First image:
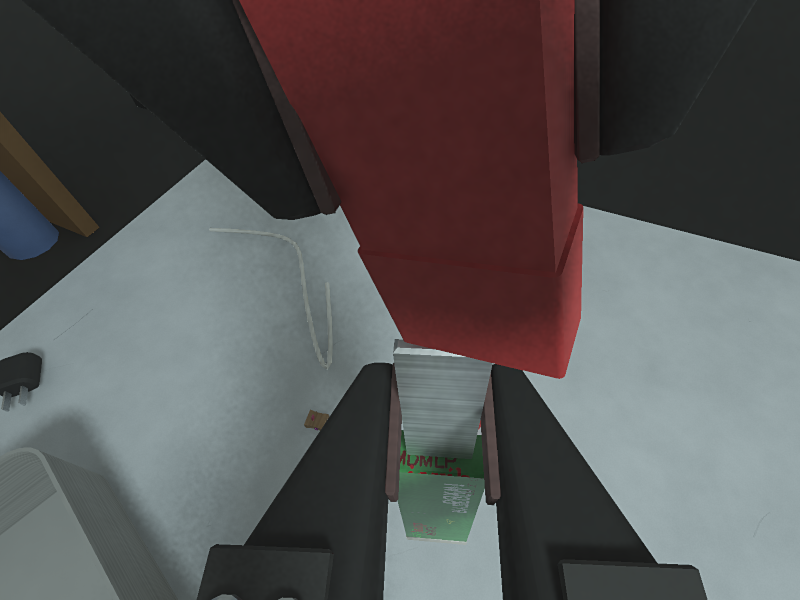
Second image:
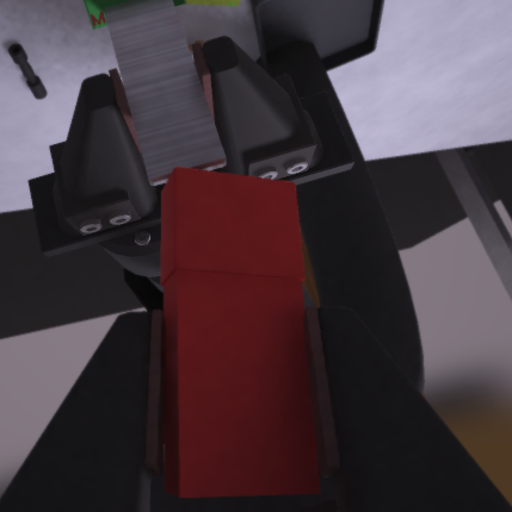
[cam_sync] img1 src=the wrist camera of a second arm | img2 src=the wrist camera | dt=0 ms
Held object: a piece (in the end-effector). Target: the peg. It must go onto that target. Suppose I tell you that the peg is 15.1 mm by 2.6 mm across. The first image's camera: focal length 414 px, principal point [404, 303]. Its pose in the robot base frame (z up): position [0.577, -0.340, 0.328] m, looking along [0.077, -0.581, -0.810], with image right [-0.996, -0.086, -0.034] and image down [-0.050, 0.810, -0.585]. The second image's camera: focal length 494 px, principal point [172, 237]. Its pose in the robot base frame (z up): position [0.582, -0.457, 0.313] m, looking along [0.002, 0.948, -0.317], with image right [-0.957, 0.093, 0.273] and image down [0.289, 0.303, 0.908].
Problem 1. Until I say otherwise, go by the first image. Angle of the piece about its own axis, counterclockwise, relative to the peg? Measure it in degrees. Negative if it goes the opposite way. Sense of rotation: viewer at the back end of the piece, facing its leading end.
-21
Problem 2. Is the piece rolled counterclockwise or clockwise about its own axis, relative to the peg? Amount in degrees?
Clockwise, 21 degrees
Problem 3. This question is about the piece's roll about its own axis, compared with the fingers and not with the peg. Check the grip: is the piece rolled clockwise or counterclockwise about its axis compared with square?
Clockwise
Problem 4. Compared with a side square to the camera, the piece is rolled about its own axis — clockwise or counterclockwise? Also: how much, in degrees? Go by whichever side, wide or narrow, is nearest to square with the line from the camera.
Clockwise, 30 degrees
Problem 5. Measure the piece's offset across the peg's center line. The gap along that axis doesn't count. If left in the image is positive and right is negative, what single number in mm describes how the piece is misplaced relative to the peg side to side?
-6.1 mm
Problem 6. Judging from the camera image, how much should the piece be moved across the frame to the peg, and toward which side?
6.1 mm toward the left
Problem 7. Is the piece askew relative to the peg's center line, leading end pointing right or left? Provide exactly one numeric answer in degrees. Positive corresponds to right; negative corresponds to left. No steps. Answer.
+14
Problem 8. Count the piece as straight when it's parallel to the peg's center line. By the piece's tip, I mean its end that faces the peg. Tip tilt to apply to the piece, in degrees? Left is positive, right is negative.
+14°
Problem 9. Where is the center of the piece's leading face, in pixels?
[487, 329]
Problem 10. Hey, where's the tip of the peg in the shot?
[443, 346]
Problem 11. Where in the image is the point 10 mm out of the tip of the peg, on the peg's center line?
[444, 304]
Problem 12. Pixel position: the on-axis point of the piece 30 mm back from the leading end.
[437, 131]
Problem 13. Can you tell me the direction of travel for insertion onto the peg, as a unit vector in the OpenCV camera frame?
[0.05, 0.63, 0.78]
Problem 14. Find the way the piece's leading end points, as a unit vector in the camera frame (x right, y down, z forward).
[0.29, 0.63, 0.72]
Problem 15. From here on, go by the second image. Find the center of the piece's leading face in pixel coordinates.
[227, 186]
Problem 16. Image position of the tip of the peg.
[188, 174]
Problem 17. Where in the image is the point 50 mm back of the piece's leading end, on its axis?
[240, 486]
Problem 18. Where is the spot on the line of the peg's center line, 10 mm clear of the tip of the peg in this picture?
[202, 221]
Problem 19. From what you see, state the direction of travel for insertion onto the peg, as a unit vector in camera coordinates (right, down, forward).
[-0.24, -0.90, 0.37]
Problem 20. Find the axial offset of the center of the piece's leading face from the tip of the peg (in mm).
4.7 mm
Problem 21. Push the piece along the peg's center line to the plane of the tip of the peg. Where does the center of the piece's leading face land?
[220, 165]
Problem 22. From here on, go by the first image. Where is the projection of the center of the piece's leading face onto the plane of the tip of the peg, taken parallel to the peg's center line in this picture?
[484, 347]
